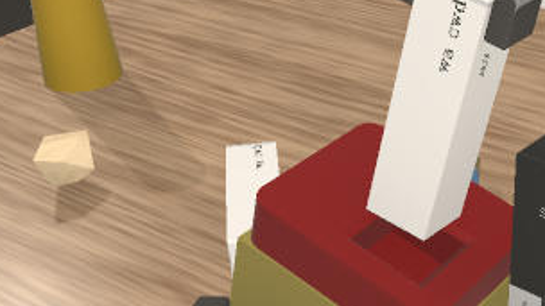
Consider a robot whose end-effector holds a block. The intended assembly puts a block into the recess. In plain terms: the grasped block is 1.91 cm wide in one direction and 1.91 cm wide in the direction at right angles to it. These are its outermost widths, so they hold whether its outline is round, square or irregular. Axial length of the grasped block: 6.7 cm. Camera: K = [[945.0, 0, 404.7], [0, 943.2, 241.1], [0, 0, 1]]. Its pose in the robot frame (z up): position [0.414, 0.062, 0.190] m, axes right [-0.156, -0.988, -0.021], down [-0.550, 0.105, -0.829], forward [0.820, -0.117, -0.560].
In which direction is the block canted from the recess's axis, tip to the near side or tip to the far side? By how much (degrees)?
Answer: 9.2 degrees to the near side

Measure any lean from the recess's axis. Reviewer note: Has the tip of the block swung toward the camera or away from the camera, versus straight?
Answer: The tip has swung 9.2° toward the camera.

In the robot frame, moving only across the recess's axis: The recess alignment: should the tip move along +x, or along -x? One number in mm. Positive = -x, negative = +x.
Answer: 5.5

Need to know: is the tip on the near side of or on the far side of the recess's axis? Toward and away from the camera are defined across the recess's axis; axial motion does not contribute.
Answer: Far side

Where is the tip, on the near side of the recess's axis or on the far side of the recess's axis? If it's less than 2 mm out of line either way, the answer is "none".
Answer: Far side

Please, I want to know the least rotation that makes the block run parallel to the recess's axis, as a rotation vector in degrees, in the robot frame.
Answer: [-2, -9, -2]

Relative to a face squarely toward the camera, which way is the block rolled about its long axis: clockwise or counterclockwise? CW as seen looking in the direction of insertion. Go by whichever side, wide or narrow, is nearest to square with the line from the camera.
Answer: Clockwise

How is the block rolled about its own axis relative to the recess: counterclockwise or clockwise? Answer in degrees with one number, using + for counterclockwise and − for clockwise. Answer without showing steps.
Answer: 0.0

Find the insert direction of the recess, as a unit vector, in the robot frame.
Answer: [0.19, 0.20, -0.96]

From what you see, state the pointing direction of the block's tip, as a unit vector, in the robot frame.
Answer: [0.03, 0.23, -0.97]
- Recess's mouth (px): (410, 236)
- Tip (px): (413, 213)
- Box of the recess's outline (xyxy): [351, 196, 467, 280]
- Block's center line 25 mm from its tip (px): (434, 134)
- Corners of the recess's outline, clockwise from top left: (351, 234), (401, 196), (467, 238), (420, 280)
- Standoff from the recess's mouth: 3.4 mm
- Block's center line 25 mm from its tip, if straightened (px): (434, 143)
